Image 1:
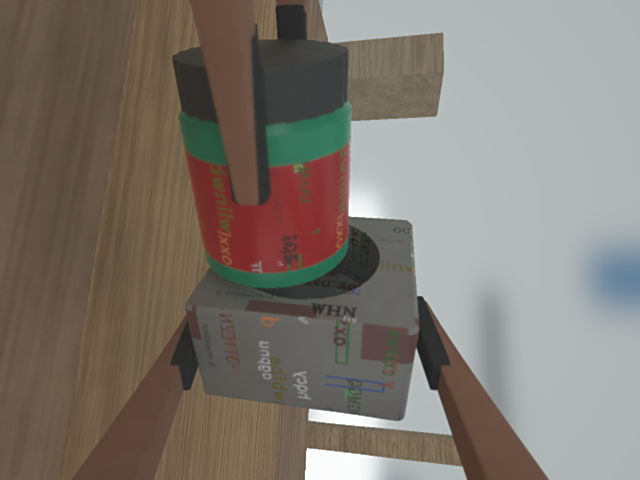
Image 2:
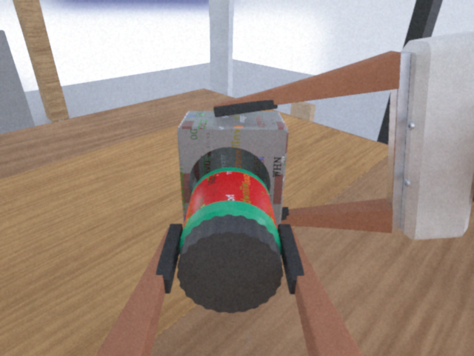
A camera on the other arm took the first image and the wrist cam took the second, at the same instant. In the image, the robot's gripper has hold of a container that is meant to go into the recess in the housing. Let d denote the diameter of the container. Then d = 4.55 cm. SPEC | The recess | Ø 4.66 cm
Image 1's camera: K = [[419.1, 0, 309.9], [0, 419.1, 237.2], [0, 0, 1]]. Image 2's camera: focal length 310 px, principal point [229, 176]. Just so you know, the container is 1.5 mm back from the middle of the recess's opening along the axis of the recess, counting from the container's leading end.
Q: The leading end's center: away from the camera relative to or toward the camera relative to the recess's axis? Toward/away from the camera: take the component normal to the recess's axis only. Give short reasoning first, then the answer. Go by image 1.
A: Image 1: leading end at [277, 247], recess at [307, 253]
Image 2: leading end at [230, 202], recess at [229, 185]
Let g be the gap along the axis, d the offset away from image 1's camera, and s the offset to the right in image 1
s ≈ -9.6 mm
In image 1 it looks 1.9 mm out along the axis: 0.83 g + 0.55 d + 0.02 s = 1.9
In image 2 it looks 0.9 mm across the axis (right is positive): -0.96 d - 0.27 s = 0.9
Solving: g = 1.4 mm, d = 1.8 mm
So: Away

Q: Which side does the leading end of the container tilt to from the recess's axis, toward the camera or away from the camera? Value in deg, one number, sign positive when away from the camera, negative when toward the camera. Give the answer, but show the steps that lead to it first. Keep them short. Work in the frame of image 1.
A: If it were straight, the container would be seen about 57° from end-on
It's seen about 56° from end-on
Its back end leans 57 - 56 = 1° toward the camera, so its leading end points away from the camera
So: 1

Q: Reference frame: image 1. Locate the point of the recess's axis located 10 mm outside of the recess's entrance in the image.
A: [306, 226]

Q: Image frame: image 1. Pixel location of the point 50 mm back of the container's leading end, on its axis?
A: [264, 88]

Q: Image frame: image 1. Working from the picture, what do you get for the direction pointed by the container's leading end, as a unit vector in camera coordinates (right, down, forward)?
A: [0.03, 0.84, 0.54]

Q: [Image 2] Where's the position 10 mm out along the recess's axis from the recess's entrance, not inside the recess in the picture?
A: [229, 194]

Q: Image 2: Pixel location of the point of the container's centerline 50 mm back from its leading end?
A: [230, 260]

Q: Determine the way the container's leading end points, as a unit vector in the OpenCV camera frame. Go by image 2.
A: [0.00, -0.43, 0.90]

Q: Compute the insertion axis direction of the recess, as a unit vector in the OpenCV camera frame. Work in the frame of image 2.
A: [0.02, -0.43, 0.90]

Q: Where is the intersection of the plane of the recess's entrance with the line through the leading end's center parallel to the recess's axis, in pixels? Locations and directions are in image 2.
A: [230, 200]

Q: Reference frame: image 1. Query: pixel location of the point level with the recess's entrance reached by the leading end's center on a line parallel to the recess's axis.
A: [277, 251]
